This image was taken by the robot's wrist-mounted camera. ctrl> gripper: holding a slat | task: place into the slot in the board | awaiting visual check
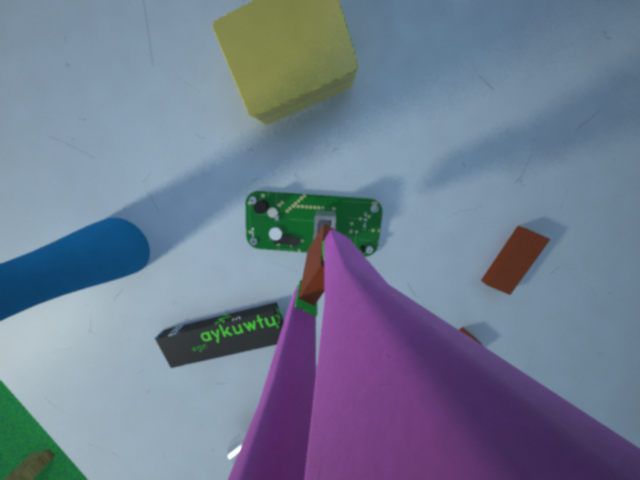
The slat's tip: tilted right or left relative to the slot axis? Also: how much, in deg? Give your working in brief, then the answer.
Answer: Tip at (321, 239)
30 mm back along its center line: (318, 271)
If it were straight, that would be at (318, 261)
The difference has a component of 0.2 px left
At about 2.6 px/mm, that's 0.2 / 2.6 = 0.1 mm
Its back end leans asin(0.1 / 30) = 0° that way
Answer: 0 degrees

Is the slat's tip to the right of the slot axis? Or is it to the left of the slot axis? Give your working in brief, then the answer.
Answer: Tip at (321, 239), slot at (324, 235)
Gap along the axis ≈ 12.2 mm
Pushed straight in, it lands at (322, 233)
Its miss has a component of 1.8 px left
Scale that way ≈ 1.84 px/mm
Offset = 1.8 / 1.84 = 1.0 mm
Answer: Left

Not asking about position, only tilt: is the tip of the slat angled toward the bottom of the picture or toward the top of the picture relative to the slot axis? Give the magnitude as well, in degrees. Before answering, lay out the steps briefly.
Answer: Tip at (321, 239)
30 mm back along its center line: (318, 271)
If it were straight, that would be at (318, 261)
The difference has a component of 10.7 px toward the bottom of the picture
At about 2.42 px/mm, that's 10.7 / 2.42 = 4.4 mm
Its back end leans asin(4.4 / 30) = 8° that way, so its tip points toward the top of the picture
Answer: Up, 8 degrees

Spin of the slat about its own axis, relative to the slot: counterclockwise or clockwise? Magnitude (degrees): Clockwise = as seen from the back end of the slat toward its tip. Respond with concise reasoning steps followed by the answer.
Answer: Across its tip, its midline runs from (315, 236) to (327, 242)
Matched to the slot, that would run from (314, 239) to (328, 240)
So it's rolled about 26° clockwise
Answer: Clockwise, 26 degrees

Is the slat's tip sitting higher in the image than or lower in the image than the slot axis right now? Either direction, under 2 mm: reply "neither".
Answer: neither

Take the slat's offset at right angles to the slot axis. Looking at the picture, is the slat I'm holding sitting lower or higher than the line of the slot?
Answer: higher
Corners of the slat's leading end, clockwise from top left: (324, 223), (335, 229), (319, 255), (307, 249)
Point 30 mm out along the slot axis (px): (322, 253)
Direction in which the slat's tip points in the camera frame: [0.05, -0.42, 0.91]
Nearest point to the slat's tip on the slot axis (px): (323, 242)
